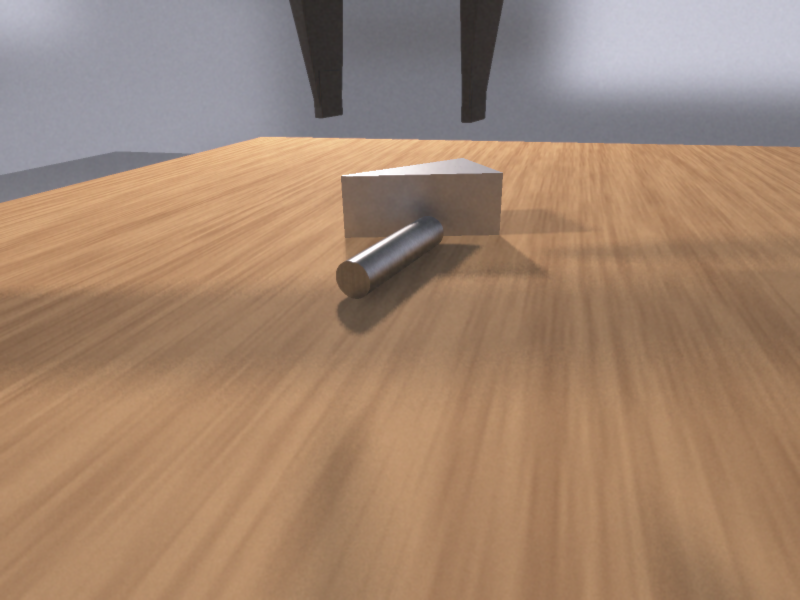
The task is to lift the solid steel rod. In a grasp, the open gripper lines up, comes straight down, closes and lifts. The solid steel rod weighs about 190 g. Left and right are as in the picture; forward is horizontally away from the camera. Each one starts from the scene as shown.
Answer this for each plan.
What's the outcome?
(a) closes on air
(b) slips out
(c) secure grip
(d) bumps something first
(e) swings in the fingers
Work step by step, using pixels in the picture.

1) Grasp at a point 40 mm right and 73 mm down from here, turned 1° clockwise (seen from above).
Open fingertips: (414, 249) and (542, 269)
Their height above the table: 5 mm
Way in: a finger hits the solid steel rod at (418, 222).
Answer: d

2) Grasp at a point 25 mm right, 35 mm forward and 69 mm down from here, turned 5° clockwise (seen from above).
Open fingertips: (390, 225) and (499, 242)
Their height above the table: 9 mm
Way in: a finger hits the triangular solid steel block at (391, 173).
Answer: d

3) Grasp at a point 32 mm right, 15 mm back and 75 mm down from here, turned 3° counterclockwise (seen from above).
Open fingertips: (396, 265) and (532, 283)
Their height above the table: 3 mm
Way in: a finger hits the solid steel rod at (399, 234).
Answer: d

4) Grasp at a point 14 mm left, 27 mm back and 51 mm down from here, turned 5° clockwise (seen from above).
Open fingertips: (310, 226) and (436, 248)
Their height above the table: 27 mm
Way in: clear.
Between the pads: nothing. They close 8 mm short of it.
Answer: a

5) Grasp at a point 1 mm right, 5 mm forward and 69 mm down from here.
Open fingertips: (344, 243) and (464, 260)
Their height above the table: 9 mm
Way in: clear.
The fingers overlap it by 10 mm from their tips.
Width at the pads: 18 mm
Once gripped, the pads press on it head-on.
Weight: about 190 g
Center of mass: (395, 252), 6 mm horizontally from the middle of where it's gripped
The pads can hold that.
Answer: c

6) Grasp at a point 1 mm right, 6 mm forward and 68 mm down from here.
Open fingertips: (344, 240) and (463, 257)
Their height above the table: 10 mm
Way in: clear.
The fingers overlap it by 9 mm from their tips.
Width at the pads: 18 mm
Once gripped, the pads press on it about 5° from head-on.
Weight: about 190 g
Center of mass: (395, 252), 6 mm horizontally from the middle of where it's gripped
The pads can hold that.
Answer: c
